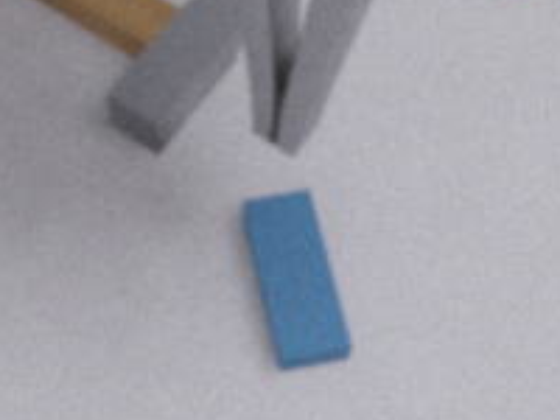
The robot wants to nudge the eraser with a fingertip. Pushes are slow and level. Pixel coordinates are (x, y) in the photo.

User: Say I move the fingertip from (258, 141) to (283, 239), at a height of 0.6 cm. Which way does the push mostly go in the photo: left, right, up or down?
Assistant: down

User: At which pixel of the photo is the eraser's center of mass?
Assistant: (294, 279)

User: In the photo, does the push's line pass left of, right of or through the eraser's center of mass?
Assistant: Through it

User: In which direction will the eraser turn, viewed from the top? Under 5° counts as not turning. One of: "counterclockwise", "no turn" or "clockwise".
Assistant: no turn
